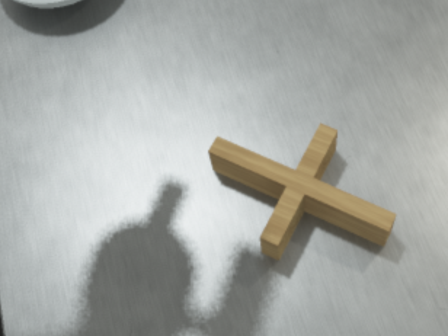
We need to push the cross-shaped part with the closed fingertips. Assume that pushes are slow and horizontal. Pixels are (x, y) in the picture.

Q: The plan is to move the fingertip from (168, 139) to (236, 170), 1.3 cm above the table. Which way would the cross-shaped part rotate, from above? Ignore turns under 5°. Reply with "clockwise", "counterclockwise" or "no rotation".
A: no rotation
